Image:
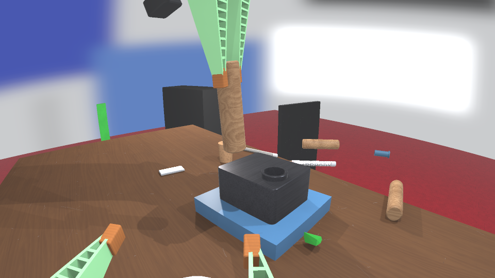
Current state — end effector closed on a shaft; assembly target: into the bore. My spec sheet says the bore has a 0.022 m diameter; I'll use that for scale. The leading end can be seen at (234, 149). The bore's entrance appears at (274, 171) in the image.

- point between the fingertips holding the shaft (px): (228, 84)
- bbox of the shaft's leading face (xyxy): [225, 146, 244, 153]
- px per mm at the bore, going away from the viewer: 0.4
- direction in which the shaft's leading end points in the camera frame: [0.07, 0.94, 0.33]
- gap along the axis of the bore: 25.6 mm
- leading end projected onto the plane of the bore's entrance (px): (235, 174)
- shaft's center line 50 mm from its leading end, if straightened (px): (233, 96)
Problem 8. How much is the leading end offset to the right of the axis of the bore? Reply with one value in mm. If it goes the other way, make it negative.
-38.7
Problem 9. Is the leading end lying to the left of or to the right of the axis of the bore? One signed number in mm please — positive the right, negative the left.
-38.7
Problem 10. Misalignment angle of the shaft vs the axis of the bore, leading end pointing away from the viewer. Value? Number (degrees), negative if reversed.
3
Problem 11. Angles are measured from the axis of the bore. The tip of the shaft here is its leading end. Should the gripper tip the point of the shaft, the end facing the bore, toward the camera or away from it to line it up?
Toward the camera
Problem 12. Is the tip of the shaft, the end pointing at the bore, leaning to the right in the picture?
Yes
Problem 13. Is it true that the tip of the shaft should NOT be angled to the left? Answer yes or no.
no
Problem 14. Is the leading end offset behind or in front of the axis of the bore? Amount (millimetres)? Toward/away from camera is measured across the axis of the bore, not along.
Can't tell exactly from this view: somewhere between 15.0 mm in front and 4.0 mm in front. A closer look or another angle would help.
